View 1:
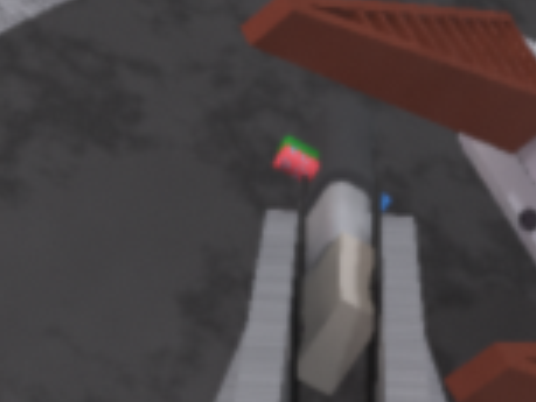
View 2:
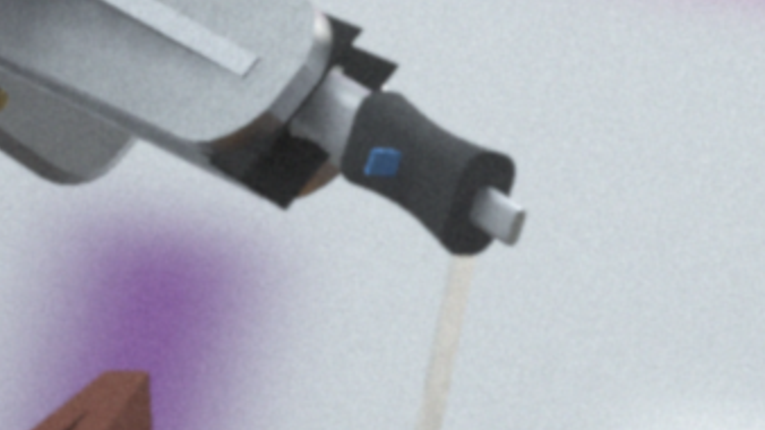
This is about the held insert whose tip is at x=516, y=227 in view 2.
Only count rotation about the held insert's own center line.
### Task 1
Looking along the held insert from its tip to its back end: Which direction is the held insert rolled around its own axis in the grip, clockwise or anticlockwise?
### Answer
anticlockwise
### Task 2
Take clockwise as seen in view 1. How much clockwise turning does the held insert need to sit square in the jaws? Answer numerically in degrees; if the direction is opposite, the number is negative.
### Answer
-28.9
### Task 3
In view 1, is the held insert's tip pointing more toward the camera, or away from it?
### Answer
away
